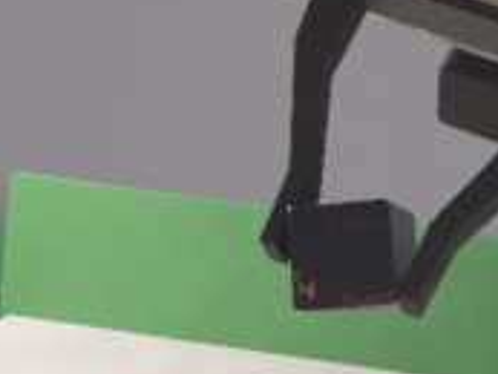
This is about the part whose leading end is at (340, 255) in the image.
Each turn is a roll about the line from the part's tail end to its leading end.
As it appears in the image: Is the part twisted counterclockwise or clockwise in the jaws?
Counterclockwise
